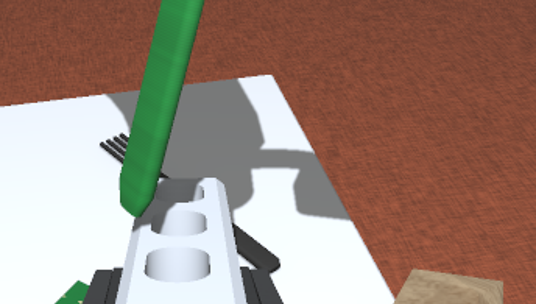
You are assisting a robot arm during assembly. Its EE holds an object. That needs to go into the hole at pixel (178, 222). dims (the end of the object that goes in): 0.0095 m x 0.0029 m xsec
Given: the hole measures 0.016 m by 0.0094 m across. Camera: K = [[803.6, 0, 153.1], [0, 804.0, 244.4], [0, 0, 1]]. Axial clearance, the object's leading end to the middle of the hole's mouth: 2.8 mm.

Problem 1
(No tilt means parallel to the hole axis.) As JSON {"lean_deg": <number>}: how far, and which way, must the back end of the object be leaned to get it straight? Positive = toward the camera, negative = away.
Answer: {"lean_deg": -4.4}
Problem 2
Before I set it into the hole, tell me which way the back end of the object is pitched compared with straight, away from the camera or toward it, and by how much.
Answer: Toward the camera by 4.4°
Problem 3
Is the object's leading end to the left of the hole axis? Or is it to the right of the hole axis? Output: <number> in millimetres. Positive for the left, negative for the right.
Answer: 8
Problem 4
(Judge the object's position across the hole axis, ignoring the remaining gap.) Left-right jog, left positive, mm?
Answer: -8 mm
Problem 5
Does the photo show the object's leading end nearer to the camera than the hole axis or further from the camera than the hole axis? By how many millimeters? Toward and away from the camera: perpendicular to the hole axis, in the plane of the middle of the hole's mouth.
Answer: nearer, 2 mm
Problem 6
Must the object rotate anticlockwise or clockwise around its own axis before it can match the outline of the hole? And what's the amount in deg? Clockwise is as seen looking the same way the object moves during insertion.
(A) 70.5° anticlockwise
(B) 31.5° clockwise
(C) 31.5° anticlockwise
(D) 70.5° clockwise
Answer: B
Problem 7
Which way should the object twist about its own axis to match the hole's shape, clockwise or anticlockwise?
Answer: clockwise
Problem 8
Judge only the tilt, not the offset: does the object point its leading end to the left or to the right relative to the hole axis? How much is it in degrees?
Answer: left, 14.6°
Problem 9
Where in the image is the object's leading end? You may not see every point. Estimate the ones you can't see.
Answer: [130, 210]
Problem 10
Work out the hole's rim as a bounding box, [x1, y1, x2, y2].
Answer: [150, 210, 206, 236]
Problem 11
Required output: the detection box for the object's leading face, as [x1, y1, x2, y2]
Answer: [120, 204, 141, 217]
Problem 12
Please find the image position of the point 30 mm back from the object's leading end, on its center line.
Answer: [174, 32]
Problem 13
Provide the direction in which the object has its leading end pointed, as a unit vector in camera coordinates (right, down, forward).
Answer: [-0.24, 0.90, 0.36]
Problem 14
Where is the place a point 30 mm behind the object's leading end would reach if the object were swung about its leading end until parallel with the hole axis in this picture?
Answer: [126, 25]
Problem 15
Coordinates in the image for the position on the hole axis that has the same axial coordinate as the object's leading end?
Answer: [178, 207]
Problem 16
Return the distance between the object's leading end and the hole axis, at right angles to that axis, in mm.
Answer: 8 mm
